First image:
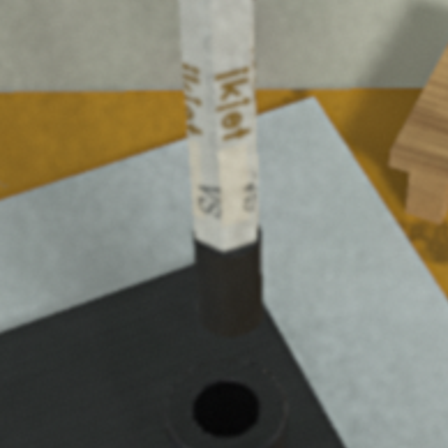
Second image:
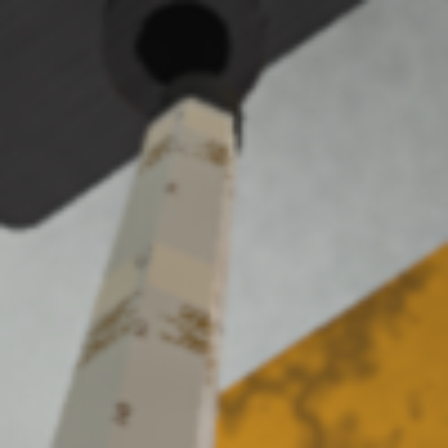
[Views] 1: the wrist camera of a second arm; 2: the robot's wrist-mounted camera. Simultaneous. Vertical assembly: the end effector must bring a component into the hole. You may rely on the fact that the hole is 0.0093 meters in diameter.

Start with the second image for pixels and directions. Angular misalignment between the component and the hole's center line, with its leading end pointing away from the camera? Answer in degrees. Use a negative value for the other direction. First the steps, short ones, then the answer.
Leading end at [199, 114]
50 mm back along its center line: [176, 234]
If it were straight, that would be at [196, 342]
The difference has a component of 104.0 px towards the camera
At about 13.37 px/mm, that's 104.0 / 13.37 = 7.8 mm
Its tail end leans asin(7.8 / 50) = 9° that way, so its leading end points away from the camera
Final answer: 9

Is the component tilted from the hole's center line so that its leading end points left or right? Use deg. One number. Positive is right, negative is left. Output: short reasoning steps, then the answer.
Leading end at [199, 114]
50 mm back along its center line: [176, 234]
If it were straight, that would be at [196, 342]
The difference has a component of 22.8 px left
At about 14.4 px/mm, that's 22.8 / 14.4 = 1.6 mm
Its tail end leans asin(1.6 / 50) = 2° that way, so its leading end points right
Final answer: 2

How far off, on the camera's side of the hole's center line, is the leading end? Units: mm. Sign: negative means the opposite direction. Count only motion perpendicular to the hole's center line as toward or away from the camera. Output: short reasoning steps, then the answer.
The second image: leading end at [199, 114], hole at [184, 47]
The first image: leading end at [231, 319], hole at [226, 407]
Let g be the gap along the axis, d the offset away from the second image's camera, and s the offset to the right in the second image
s ≈ 1.6 mm
In the second image it looks 6.1 mm out along the axis: 0.29 g + 0.96 d - 0.01 s = 6.1
In the first image it looks 10.7 mm out along the axis: 0.54 g - 0.8 d - 0.26 s = 10.7
Solving: g = 20.7 mm, d = 0.1 mm
Final answer: -0.1
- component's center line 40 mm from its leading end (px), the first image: [218, 37]
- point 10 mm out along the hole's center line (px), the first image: [222, 366]
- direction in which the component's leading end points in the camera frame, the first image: [-0.02, 0.67, 0.74]
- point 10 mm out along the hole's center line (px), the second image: [183, 77]
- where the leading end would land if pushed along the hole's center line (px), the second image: [200, 48]
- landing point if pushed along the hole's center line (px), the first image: [237, 410]

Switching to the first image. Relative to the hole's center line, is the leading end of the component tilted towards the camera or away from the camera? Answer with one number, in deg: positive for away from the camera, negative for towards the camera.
-9
